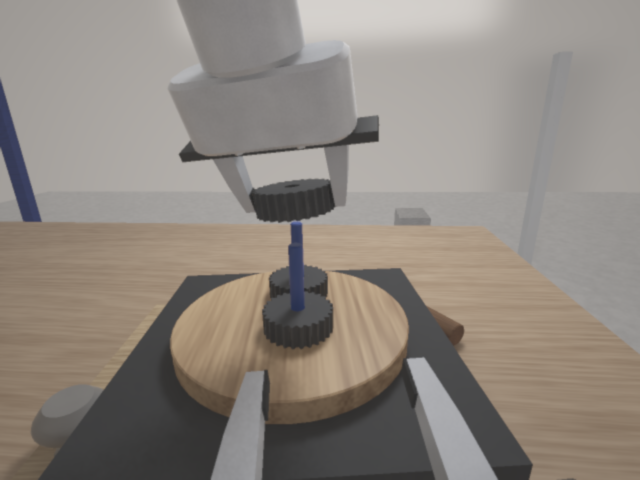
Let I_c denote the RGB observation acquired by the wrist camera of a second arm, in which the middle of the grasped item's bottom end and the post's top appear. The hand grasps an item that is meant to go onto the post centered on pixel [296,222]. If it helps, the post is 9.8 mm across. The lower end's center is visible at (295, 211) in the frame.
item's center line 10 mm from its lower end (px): (293, 196)
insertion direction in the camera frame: [0.02, 0.95, 0.33]
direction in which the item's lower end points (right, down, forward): [0.11, 0.94, 0.31]

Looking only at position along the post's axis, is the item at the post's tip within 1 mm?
no
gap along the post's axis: 23 mm
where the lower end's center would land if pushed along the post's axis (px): (297, 244)

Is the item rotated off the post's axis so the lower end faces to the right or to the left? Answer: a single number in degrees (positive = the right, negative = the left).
6

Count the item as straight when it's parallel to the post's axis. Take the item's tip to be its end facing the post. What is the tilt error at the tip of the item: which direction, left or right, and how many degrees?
Right, 6°

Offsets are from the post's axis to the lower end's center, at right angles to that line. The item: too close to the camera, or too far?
Too close

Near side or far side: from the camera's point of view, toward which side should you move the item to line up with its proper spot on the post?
Far side
